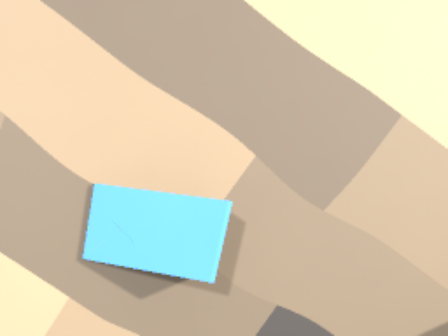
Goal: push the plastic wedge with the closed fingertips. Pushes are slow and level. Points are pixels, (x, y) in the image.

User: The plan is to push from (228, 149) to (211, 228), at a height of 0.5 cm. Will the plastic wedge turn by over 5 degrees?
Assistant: Yes
